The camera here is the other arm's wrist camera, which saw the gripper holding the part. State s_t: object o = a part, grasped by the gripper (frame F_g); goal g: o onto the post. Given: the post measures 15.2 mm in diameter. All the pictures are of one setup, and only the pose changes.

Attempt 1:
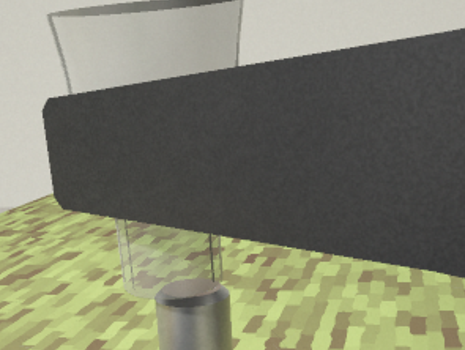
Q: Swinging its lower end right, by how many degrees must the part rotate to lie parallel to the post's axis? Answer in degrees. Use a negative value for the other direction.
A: -1
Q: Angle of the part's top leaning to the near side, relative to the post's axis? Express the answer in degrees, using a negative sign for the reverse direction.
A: 2
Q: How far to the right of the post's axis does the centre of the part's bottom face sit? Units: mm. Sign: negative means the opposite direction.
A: -3.4

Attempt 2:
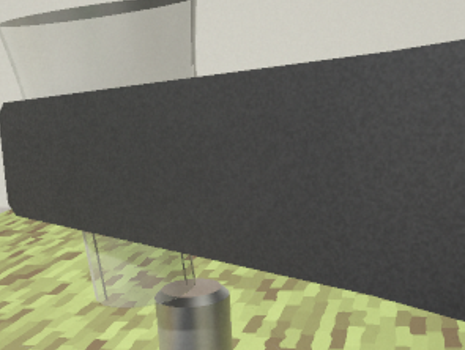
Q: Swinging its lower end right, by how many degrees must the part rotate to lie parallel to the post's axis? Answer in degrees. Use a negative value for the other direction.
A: -4
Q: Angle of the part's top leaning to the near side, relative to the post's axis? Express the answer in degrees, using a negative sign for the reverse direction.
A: 2
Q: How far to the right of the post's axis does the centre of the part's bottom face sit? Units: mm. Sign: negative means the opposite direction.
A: -8.9
